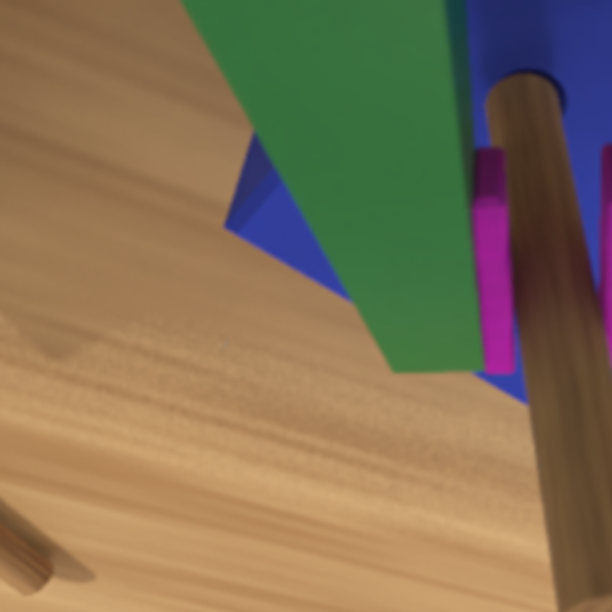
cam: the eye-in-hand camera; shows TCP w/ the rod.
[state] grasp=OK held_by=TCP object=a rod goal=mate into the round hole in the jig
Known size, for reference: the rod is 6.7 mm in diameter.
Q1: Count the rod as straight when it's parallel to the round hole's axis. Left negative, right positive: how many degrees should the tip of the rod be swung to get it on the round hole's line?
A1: 5°
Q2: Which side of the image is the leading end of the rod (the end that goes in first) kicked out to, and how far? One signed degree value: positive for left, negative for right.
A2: 5°
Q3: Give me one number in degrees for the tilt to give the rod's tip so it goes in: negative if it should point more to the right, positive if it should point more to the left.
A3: -5°
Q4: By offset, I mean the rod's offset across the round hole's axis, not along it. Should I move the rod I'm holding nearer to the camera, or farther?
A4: I should move it farther.
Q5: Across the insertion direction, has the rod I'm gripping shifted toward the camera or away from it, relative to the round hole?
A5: It has shifted toward the camera.
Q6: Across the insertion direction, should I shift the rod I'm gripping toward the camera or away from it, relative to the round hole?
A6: I should shift it away from the camera.
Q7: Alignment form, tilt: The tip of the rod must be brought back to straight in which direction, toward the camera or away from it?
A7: The tip must be brought back 9° away from the camera.
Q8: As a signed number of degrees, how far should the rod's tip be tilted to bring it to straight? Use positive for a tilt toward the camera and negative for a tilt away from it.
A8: -9°
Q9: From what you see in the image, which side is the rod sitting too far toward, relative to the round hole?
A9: The left
